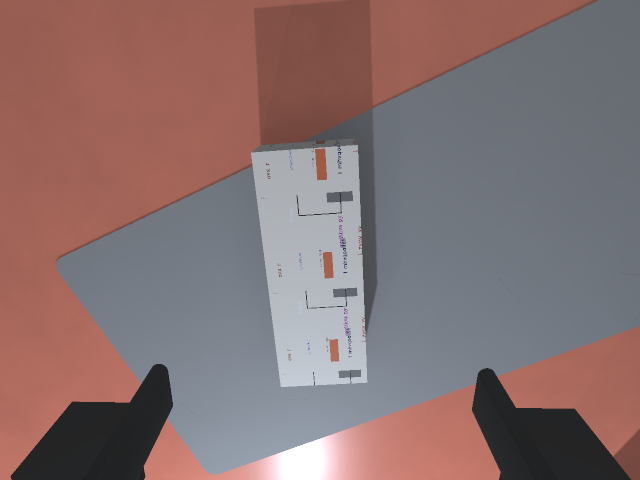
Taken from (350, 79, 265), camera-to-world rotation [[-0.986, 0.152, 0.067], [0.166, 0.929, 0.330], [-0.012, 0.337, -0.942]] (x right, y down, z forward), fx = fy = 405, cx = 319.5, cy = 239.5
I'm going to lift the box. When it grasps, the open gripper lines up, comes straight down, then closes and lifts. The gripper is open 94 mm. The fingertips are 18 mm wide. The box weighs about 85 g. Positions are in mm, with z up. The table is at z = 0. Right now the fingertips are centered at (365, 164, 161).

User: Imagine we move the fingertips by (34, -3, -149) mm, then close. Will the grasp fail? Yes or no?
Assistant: Yes

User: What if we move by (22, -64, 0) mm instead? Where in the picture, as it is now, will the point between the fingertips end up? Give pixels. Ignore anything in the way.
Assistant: (199, 200)

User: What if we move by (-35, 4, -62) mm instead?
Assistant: (400, 292)

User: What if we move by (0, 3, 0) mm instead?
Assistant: (323, 396)

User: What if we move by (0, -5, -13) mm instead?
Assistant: (320, 350)

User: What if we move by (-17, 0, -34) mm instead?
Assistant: (365, 322)

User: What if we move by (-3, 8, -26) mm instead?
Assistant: (333, 357)

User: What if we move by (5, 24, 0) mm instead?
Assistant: (319, 448)
